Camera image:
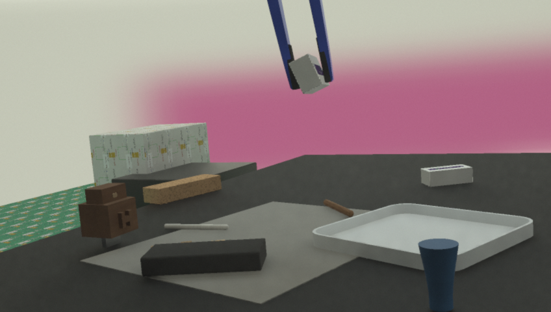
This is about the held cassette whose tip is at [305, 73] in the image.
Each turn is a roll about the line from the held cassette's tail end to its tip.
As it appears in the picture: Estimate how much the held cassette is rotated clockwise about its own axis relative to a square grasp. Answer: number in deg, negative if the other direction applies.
-14

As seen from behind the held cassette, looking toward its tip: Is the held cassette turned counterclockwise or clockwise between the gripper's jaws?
Clockwise

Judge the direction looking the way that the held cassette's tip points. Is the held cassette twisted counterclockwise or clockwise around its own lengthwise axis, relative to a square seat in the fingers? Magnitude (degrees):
Clockwise, 14 degrees
